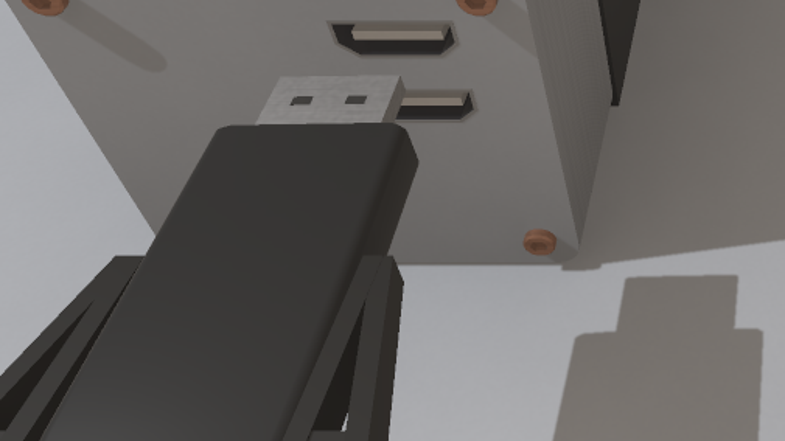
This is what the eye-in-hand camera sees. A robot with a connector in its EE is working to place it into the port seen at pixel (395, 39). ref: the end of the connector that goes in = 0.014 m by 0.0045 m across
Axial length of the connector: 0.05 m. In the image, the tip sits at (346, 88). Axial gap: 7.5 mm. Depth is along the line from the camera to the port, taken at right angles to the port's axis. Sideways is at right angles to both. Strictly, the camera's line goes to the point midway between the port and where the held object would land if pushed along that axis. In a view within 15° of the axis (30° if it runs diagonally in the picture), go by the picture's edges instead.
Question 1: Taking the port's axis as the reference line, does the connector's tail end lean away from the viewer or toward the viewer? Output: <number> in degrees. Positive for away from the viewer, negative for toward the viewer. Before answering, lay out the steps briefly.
If it were straight, the connector would be seen about 48° from end-on
It's seen about 49° from end-on
Its tail end leans 49 - 48 = 1° away from the viewer, so its tip points toward the viewer
Answer: 1
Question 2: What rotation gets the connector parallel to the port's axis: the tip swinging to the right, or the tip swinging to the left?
right
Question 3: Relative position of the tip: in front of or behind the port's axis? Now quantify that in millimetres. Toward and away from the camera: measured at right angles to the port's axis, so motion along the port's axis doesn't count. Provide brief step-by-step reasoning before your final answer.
Tip at (346, 88), port at (395, 39)
Gap along the axis ≈ 7.5 mm
Pushed straight in, it lands at (368, 47)
Its miss has a component of 18.6 px away from the viewer
Scale that way ≈ 5.77 px/mm
Offset = 18.6 / 5.77 = 3.2 mm
Answer: 3.2 mm behind
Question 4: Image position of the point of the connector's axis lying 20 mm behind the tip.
(285, 223)
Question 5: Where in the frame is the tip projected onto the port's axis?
(375, 79)
